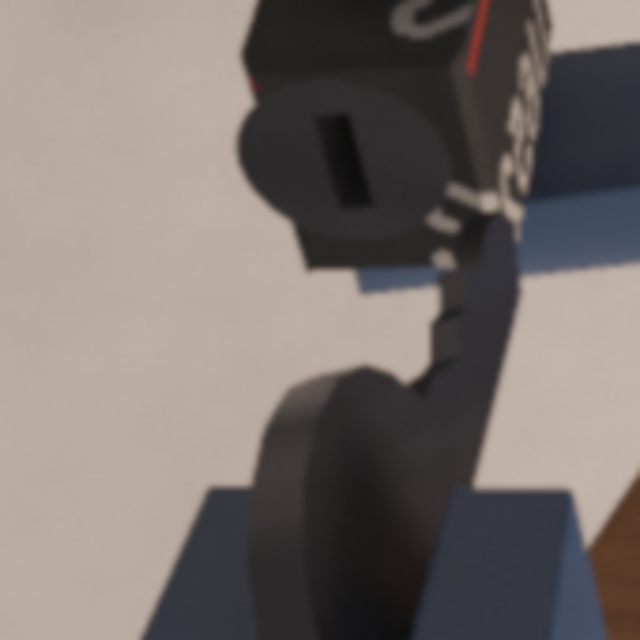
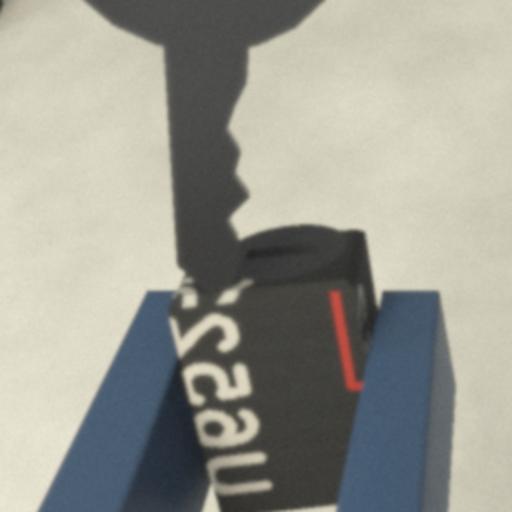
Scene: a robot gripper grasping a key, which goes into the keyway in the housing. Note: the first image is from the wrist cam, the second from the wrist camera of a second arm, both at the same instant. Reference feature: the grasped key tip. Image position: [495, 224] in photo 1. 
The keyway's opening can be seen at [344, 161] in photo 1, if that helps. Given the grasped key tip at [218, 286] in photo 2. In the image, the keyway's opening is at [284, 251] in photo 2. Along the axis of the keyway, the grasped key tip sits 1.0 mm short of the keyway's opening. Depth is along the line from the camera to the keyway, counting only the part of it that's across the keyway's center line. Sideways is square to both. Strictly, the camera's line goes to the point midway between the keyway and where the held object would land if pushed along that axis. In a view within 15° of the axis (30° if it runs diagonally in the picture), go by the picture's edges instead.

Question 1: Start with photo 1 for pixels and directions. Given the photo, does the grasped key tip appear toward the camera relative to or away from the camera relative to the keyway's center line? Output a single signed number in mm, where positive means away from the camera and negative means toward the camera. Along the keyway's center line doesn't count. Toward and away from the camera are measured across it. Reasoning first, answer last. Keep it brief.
Photo 1: tip at [495, 224], keyway at [344, 161]
Photo 2: tip at [218, 286], keyway at [284, 251]
Let g be the gap along the axis, d the offset away from photo 1's camera, and s the offset to the right in photo 1
s ≈ 9.9 mm
In photo 1 it looks 1.5 mm out along the axis: 0.67 g + 0.74 d - 0.04 s = 1.5
In photo 2 it looks -6.7 mm across the axis (right is positive): -0.84 d - 0.54 s = -6.7
Solving: g = 1.0 mm, d = 1.6 mm
=> 1.6
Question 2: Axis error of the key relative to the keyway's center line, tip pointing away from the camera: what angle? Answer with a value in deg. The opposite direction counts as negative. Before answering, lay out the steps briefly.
If it were straight, the key would be seen about 43° from end-on
It's seen about 34° from end-on
Its rear end leans 43 - 34 = 9° toward the camera, so its tip points away from the camera
=> 9
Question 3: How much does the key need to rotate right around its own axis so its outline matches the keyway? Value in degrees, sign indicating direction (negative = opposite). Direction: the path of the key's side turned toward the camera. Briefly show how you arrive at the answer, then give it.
Across its tip, its midline runs from [481, 227] to [508, 221]
Matched to the keyway, that would run from [480, 225] to [509, 224]
So it's rolled about 13° left
=> 13
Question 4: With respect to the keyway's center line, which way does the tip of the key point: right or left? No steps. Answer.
Right
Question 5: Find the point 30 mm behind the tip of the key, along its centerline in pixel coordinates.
[411, 526]
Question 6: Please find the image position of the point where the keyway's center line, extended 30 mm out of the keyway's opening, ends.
[252, 520]
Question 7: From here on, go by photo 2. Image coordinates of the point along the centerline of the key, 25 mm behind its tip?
[207, 36]
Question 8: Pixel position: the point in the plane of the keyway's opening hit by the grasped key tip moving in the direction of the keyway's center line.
[220, 295]
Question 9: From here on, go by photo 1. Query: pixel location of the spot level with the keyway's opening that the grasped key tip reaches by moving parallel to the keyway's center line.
[497, 214]
